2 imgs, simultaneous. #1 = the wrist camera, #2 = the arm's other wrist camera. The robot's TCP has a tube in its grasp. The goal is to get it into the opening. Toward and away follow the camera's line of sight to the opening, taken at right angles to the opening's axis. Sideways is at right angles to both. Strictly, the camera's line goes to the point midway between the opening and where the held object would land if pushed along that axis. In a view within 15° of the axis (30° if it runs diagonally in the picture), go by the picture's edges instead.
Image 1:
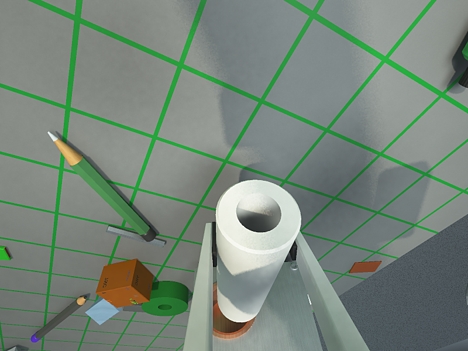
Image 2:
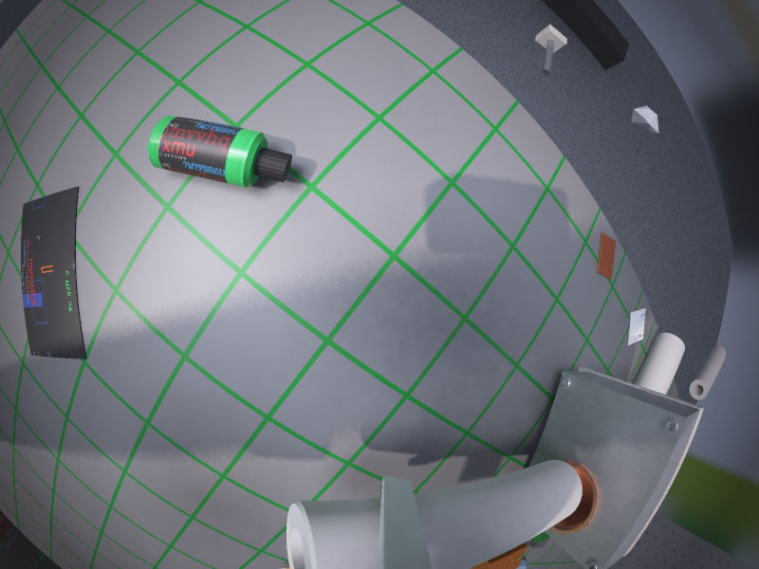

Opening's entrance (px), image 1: (228, 306)
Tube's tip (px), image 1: (239, 297)
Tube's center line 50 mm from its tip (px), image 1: (244, 275)
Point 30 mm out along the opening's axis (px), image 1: (227, 289)
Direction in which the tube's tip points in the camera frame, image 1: [-0.04, 0.62, 0.78]
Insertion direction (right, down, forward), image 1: [0.01, 0.74, 0.67]
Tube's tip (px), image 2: (553, 490)
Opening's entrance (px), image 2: (564, 498)
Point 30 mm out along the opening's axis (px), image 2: (527, 510)
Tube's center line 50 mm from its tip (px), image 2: (488, 518)
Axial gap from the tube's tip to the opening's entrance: 15.3 mm
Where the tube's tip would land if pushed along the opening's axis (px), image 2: (570, 484)
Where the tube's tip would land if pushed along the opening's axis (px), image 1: (239, 305)

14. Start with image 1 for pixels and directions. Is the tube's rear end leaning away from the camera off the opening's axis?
No

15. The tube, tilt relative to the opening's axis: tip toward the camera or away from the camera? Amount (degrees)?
Away, 9 degrees

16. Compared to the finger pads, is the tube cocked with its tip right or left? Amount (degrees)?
Left, 2 degrees

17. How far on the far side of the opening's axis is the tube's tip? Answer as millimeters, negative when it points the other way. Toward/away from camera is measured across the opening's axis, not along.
+0.7

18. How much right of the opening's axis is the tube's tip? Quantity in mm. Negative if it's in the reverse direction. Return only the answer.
+9.3

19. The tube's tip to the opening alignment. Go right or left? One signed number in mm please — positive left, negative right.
+9.3
